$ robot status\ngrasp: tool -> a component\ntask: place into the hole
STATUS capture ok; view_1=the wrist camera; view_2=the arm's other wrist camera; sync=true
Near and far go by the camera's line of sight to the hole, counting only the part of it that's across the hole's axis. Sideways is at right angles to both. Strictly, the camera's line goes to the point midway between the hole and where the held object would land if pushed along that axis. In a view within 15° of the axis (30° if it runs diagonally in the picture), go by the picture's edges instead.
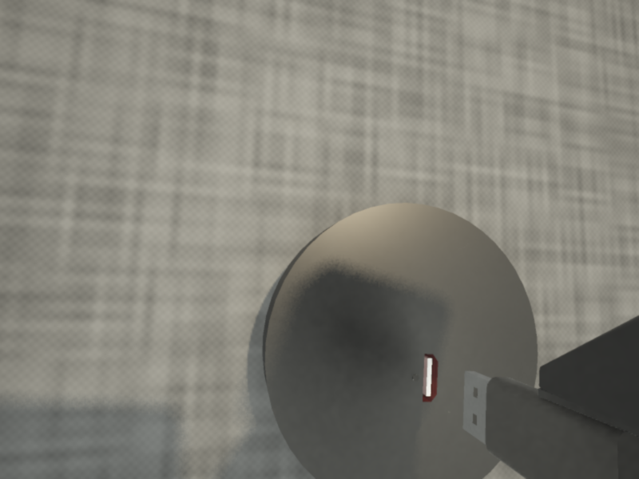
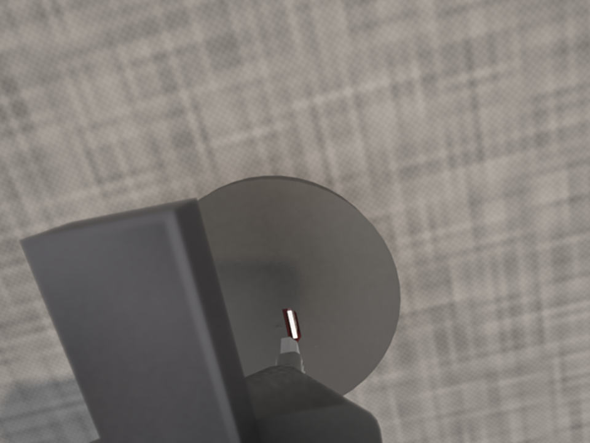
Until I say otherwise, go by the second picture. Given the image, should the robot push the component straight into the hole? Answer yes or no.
Yes. It's lined up and straight, so slide it straight in.
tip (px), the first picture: (470, 399)
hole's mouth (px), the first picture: (430, 377)
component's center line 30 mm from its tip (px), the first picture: (600, 469)
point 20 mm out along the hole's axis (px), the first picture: (477, 402)
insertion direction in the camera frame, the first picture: [-0.22, 0.09, 0.97]
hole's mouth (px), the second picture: (292, 325)
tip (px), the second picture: (292, 356)
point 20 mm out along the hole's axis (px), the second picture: (292, 361)
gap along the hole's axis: 18 mm
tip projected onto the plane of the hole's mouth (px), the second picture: (292, 325)
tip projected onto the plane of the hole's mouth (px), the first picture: (430, 377)
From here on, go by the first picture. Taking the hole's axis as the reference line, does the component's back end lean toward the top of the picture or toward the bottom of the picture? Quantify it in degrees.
0°
